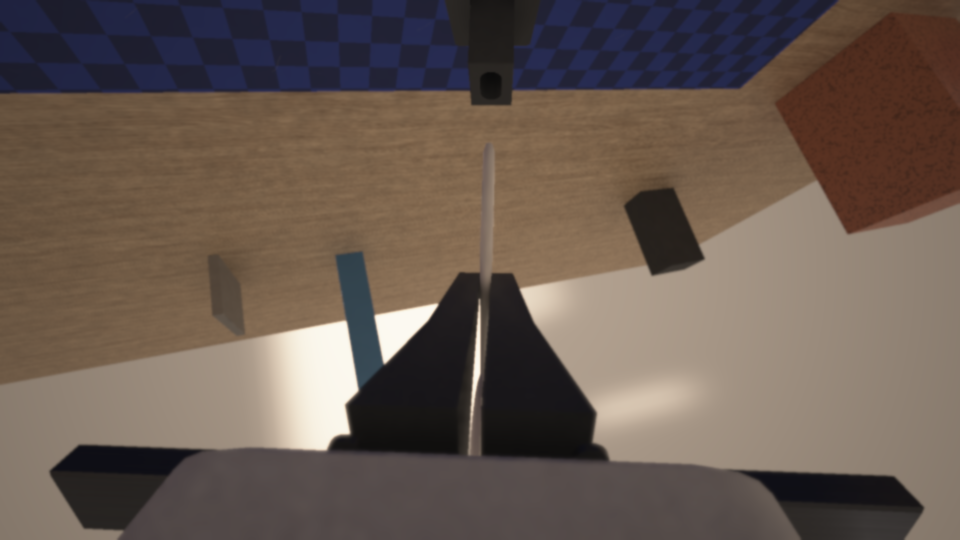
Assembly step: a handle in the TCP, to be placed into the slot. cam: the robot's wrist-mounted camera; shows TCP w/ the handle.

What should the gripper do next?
It's lined up and straight, so slide it straight in.
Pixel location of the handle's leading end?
(489, 147)
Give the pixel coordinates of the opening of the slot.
(491, 86)
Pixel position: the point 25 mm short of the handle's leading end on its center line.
(487, 213)
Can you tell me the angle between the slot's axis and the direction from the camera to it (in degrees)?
50°
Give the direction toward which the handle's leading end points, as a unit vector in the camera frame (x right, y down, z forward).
[0.03, -0.96, 0.28]
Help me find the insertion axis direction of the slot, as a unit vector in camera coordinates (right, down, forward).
[0.03, -0.96, 0.28]
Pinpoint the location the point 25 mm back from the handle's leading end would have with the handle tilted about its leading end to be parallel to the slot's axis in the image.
(487, 213)
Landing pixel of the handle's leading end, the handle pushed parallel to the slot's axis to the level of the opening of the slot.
(491, 86)
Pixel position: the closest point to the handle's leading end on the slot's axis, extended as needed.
(489, 147)
